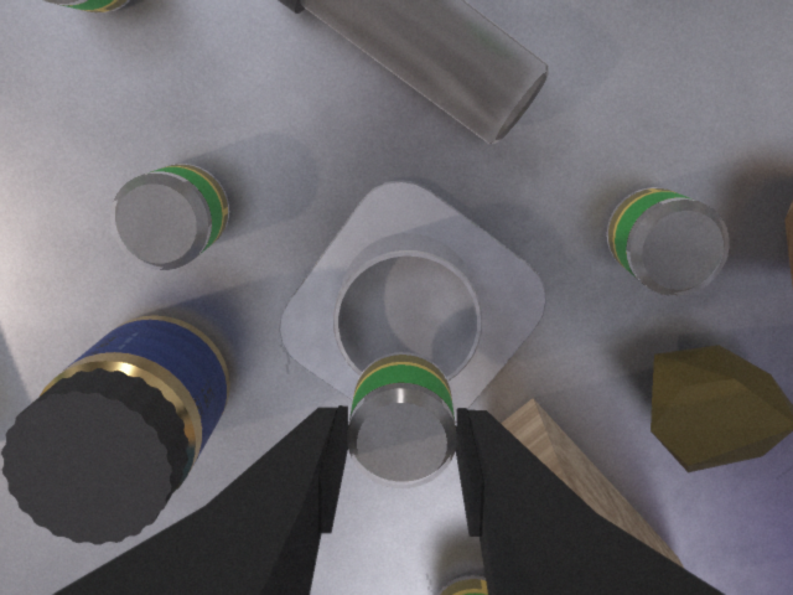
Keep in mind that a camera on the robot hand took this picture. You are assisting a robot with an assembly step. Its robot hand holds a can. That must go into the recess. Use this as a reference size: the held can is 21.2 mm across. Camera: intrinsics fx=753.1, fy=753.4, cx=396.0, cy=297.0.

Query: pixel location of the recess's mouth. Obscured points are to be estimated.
(407, 323)
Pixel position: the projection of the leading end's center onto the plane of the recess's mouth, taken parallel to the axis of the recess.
(402, 385)
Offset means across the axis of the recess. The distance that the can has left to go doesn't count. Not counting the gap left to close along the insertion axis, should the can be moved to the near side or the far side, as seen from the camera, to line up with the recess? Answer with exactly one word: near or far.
near
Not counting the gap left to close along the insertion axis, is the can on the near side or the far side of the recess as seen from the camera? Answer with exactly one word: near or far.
far
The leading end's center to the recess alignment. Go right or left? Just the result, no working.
Right
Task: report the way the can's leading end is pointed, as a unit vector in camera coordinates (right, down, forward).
[0.01, -0.27, 0.96]
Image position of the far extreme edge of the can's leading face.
(402, 429)
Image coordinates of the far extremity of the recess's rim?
(406, 388)
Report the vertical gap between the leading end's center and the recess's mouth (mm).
5.3
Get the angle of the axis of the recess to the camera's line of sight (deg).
17.7
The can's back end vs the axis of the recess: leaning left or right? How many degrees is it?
0.0 degrees
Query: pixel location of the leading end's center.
(402, 394)
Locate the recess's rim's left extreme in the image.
(338, 323)
